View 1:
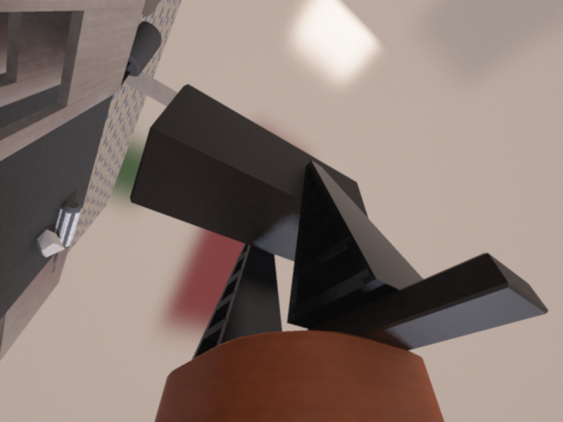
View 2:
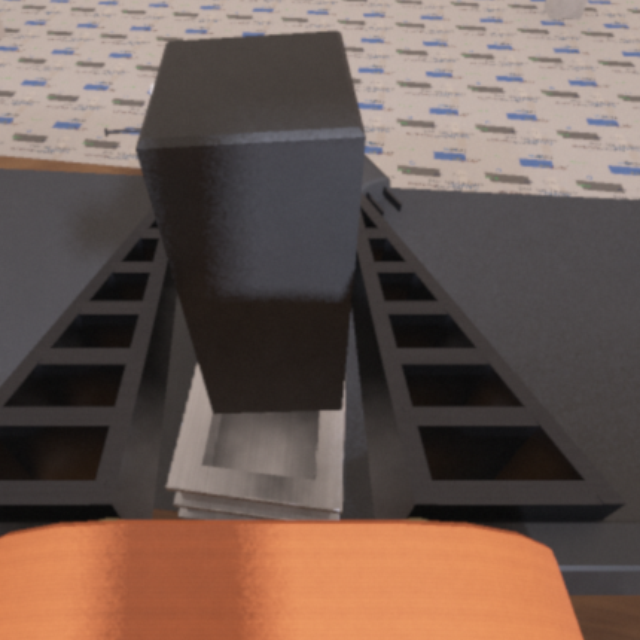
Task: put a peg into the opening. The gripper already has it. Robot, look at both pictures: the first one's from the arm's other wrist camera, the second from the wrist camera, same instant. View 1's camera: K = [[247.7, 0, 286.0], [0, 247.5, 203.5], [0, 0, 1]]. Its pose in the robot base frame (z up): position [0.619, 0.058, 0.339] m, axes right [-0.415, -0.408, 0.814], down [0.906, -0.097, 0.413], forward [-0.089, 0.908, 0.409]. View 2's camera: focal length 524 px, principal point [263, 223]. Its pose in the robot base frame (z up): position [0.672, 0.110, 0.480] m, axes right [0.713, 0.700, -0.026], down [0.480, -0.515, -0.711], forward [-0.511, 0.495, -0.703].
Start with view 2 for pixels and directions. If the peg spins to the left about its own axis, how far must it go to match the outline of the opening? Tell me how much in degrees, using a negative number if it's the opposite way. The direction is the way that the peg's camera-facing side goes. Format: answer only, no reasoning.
8
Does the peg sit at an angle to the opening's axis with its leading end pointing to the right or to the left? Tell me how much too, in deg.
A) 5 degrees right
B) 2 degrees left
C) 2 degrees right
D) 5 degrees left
C
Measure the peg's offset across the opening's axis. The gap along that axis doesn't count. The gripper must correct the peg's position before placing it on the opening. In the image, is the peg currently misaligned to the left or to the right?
To the right
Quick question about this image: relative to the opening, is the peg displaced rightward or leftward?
It's displaced rightward.
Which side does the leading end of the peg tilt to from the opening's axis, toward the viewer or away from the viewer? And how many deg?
0 degrees
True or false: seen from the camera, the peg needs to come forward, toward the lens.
True
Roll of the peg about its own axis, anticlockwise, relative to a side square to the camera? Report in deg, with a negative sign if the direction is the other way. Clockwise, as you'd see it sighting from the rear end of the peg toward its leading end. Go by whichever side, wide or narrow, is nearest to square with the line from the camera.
-4
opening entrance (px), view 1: [38, 74]
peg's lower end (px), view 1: [157, 140]
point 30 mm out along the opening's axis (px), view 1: [134, 122]
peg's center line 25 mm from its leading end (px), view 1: [214, 167]
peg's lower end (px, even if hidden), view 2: [276, 357]
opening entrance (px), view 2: [265, 417]
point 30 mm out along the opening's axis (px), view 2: [263, 377]
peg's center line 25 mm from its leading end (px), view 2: [272, 312]
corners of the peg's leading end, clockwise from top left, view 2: [224, 313], [327, 309], [337, 408], [217, 412]
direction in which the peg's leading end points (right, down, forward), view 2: [0.07, 0.71, 0.70]
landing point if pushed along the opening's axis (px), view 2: [277, 411]
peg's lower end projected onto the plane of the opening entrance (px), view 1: [43, 83]
